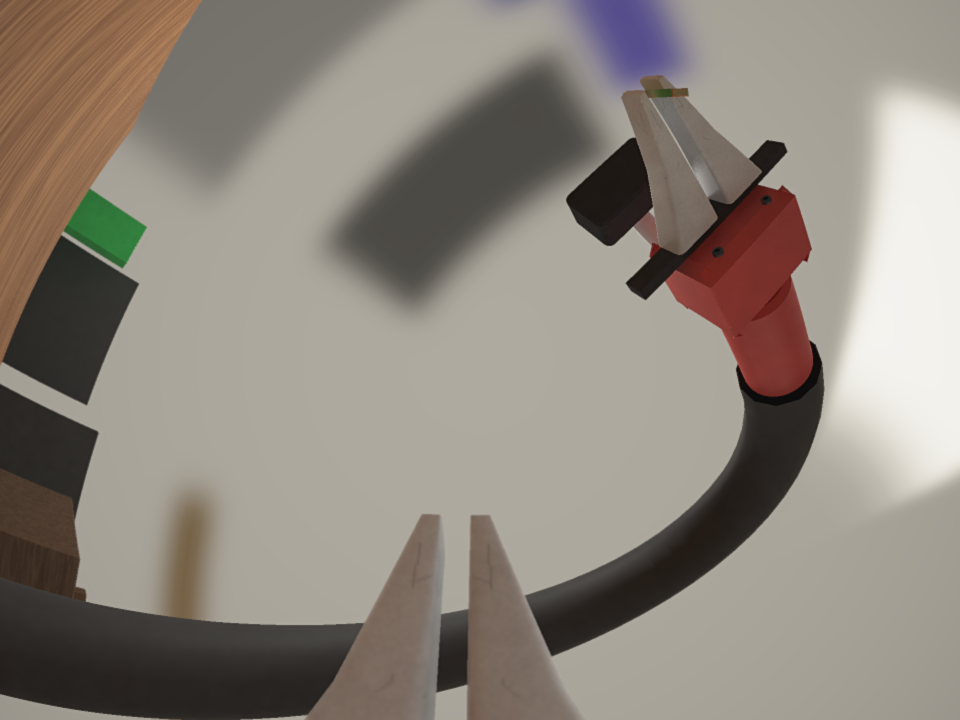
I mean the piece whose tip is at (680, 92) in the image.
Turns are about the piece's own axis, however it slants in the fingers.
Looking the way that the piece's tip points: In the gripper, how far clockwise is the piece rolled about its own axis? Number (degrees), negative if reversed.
-31
